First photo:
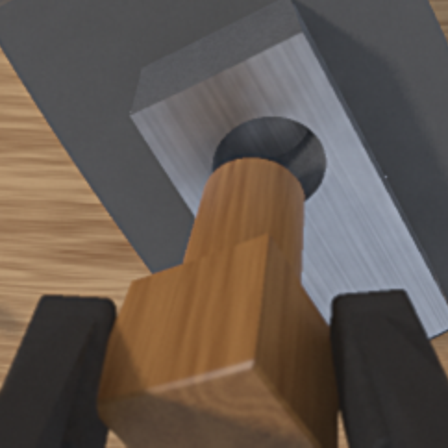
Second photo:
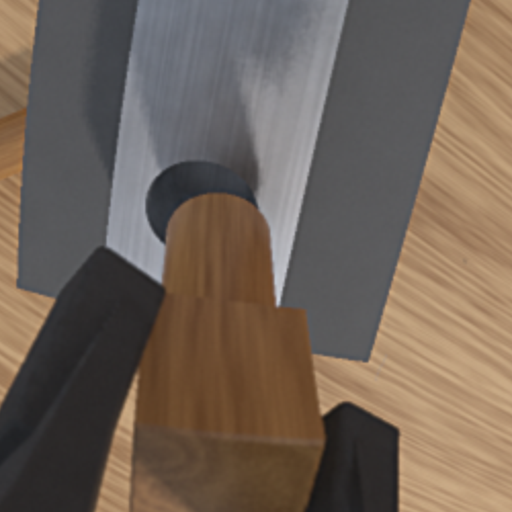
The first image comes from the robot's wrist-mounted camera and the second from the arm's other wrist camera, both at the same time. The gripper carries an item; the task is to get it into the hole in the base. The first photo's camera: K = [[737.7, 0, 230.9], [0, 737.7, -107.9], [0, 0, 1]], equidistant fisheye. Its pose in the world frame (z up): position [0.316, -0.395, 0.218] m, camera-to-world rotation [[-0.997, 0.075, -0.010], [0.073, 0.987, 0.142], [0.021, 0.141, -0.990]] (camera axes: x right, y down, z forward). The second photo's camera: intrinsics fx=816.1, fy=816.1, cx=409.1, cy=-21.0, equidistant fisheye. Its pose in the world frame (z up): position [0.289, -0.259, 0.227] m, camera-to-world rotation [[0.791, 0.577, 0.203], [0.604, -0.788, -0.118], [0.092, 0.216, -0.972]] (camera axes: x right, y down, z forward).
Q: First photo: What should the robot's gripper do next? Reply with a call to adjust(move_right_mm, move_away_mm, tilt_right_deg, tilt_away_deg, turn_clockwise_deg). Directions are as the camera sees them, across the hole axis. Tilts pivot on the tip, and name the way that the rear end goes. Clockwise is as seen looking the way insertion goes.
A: adjust(3.4, -2.0, 7, 0, 0)
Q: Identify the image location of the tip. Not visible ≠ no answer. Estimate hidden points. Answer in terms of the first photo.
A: [253, 199]
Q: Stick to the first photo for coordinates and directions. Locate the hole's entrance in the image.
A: [269, 167]
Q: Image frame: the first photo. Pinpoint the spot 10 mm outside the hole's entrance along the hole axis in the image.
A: [273, 195]
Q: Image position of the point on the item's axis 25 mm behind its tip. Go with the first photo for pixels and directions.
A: [239, 289]
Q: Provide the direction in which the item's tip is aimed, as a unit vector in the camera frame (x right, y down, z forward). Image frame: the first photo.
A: [0.11, -0.15, 0.98]
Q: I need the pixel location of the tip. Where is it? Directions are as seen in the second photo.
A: [218, 234]
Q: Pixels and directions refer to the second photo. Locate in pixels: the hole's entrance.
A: [201, 212]
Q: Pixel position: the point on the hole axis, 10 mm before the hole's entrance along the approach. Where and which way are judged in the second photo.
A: [193, 241]
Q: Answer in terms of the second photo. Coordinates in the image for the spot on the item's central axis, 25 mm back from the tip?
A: [218, 332]
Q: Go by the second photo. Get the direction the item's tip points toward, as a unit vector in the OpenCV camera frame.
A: [-0.19, -0.29, 0.94]
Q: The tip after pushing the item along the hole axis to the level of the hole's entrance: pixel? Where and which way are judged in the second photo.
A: [223, 214]
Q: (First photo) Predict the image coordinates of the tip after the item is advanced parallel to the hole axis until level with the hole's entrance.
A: [251, 178]
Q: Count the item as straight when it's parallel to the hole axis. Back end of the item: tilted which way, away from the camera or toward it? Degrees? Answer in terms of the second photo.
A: Away from the camera, 3°
